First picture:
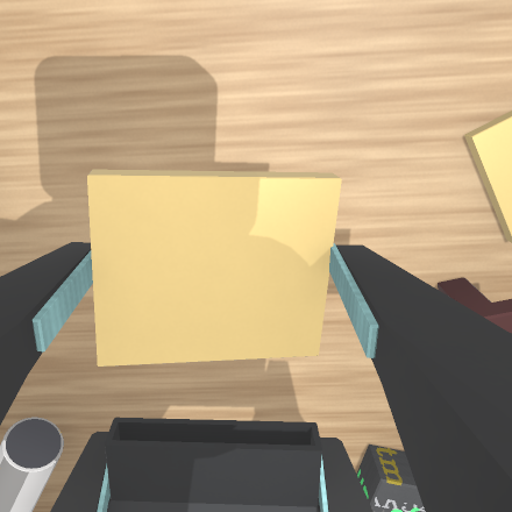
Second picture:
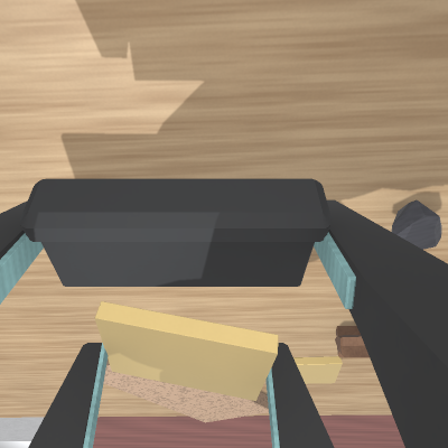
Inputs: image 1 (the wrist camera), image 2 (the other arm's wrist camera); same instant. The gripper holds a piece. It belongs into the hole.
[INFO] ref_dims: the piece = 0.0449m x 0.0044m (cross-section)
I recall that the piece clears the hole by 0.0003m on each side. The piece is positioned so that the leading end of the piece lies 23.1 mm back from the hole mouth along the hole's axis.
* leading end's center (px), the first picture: (211, 354)
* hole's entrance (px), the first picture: (213, 433)
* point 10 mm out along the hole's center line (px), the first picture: (212, 397)
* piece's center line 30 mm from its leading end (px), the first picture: (216, 218)
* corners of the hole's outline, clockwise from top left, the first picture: (118, 422), (311, 427), (315, 445), (111, 440)
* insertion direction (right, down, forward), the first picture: [0.00, 0.96, 0.29]
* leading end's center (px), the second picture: (186, 326)
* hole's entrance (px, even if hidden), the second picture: (182, 268)
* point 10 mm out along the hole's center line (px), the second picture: (184, 291)
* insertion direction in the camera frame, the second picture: [0.00, -0.73, -0.69]
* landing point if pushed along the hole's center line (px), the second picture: (182, 279)
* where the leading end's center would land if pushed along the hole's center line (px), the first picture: (212, 442)
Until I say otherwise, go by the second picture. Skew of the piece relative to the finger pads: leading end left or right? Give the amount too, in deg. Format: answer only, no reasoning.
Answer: right, 3°
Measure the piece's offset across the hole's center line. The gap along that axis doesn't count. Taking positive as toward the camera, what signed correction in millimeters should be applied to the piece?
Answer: -2.3 mm
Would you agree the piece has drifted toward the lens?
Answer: Yes
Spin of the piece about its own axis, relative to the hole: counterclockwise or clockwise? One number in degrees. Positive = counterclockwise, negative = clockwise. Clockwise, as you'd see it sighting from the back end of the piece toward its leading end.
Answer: 10
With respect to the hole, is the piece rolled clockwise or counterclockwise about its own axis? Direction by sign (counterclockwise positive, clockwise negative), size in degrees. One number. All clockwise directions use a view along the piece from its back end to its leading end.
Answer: 10
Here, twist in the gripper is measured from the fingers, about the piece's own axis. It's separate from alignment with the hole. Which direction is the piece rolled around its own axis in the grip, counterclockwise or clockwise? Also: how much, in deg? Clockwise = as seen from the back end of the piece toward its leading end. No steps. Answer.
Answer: counterclockwise, 10°
